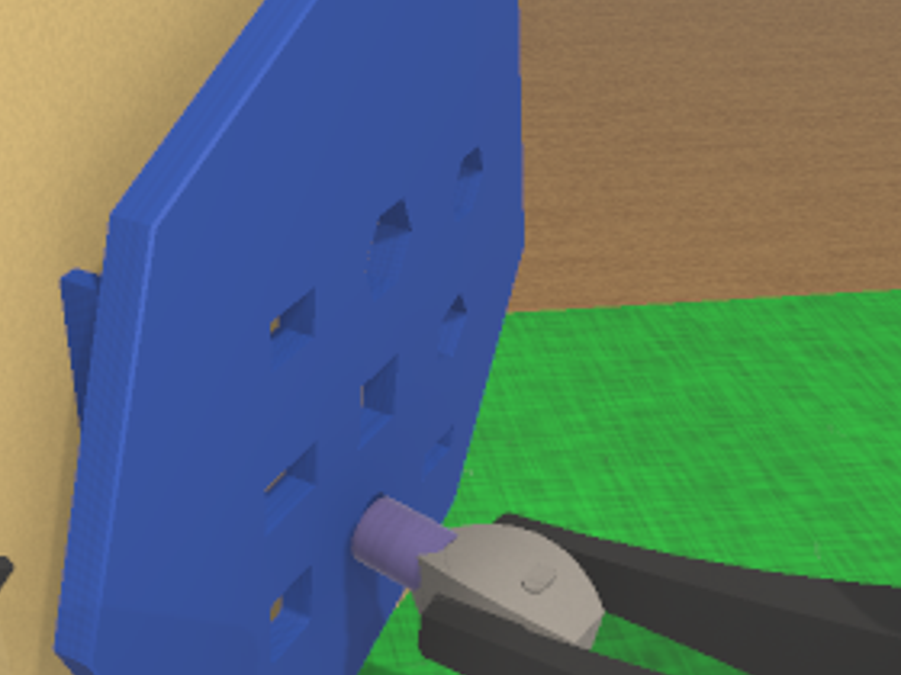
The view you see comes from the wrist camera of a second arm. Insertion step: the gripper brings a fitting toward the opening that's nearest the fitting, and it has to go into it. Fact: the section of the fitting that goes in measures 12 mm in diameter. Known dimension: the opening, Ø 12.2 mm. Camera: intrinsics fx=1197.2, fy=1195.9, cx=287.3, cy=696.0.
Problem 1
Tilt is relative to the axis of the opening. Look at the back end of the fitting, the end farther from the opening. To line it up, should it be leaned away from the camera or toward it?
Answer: Away
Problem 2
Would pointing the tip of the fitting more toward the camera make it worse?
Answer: No
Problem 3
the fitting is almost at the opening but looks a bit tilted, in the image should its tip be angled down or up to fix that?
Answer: its tip should be angled down.
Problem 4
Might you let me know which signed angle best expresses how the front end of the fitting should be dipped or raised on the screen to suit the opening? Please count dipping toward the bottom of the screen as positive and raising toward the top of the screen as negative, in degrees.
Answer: +8°
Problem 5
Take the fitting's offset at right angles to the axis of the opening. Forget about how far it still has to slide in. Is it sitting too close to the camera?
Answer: Yes
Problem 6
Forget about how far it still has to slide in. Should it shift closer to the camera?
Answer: No
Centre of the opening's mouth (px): [370, 527]
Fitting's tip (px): [371, 527]
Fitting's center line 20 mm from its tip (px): [468, 581]
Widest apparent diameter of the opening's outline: 70 px
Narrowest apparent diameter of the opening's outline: 24 px
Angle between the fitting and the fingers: 9°
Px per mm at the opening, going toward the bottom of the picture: 5.7
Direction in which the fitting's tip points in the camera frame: [-0.78, -0.50, 0.39]
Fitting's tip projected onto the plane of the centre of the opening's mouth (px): [359, 523]
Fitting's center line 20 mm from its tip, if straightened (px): [478, 566]
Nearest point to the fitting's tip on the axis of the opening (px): [382, 531]
